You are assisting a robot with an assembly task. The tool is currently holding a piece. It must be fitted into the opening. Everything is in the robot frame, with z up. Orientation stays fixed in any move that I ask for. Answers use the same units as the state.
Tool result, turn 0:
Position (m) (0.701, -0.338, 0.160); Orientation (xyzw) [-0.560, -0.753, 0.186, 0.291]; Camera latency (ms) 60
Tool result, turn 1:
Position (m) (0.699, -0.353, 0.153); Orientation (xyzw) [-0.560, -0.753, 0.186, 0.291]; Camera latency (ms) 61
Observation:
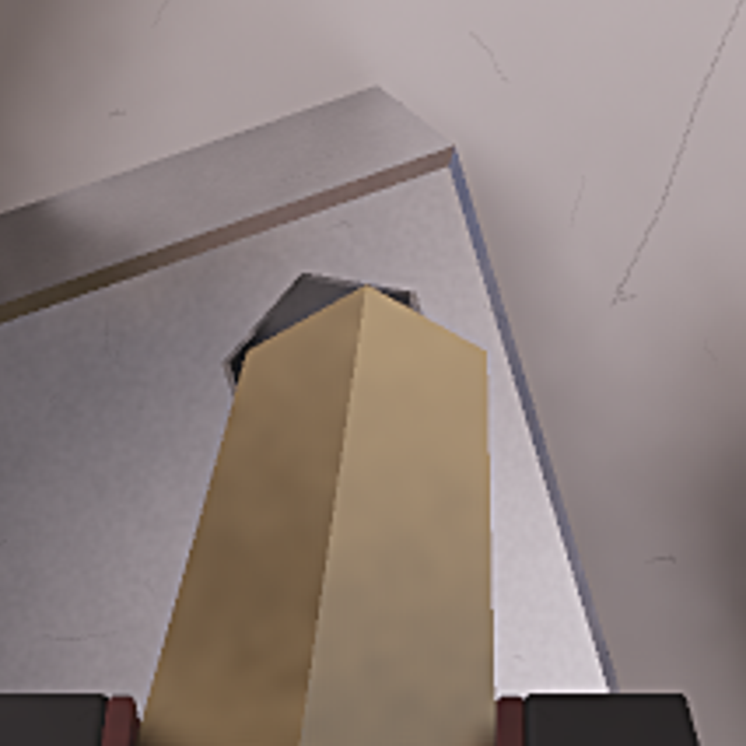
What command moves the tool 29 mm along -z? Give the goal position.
(0.699, -0.353, 0.124)
